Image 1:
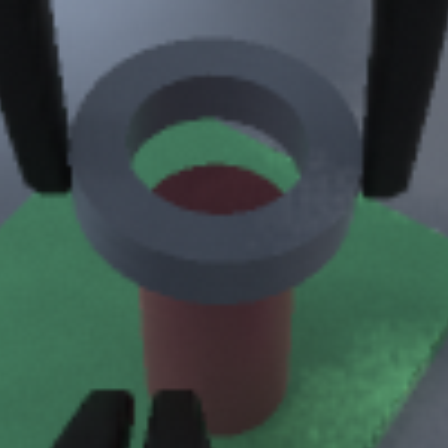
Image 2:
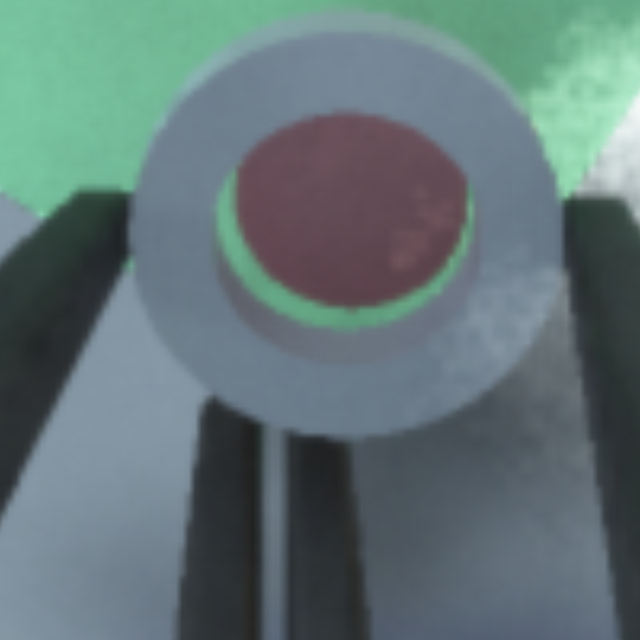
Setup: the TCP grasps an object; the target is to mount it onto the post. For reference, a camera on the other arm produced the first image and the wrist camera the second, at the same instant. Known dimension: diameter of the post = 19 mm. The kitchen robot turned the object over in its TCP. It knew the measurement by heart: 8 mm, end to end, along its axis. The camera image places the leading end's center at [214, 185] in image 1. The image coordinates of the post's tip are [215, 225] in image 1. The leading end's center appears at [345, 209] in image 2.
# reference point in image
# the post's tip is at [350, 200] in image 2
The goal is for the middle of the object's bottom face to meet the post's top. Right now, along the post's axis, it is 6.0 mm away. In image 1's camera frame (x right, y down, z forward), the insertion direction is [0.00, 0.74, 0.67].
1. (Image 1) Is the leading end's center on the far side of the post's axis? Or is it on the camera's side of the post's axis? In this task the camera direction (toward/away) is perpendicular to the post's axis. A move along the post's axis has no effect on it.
far side

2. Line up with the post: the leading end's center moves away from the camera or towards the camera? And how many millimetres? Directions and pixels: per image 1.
towards, 1.1 mm

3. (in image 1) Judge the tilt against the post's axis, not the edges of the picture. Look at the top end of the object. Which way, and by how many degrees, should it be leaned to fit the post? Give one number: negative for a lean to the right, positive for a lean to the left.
+3.3°

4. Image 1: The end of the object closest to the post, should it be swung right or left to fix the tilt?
It should be swung right.

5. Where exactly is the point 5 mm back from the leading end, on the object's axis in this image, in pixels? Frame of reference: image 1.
[216, 157]

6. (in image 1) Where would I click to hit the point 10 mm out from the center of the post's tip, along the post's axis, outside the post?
[214, 169]

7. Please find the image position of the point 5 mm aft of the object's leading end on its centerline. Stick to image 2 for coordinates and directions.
[346, 230]

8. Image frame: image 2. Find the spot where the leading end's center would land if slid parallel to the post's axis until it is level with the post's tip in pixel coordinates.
[348, 188]

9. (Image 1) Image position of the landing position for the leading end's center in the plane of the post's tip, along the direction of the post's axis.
[214, 218]

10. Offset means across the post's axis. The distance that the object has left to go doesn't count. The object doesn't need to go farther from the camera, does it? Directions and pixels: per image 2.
Yes, it does.

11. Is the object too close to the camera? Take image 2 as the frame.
Yes.
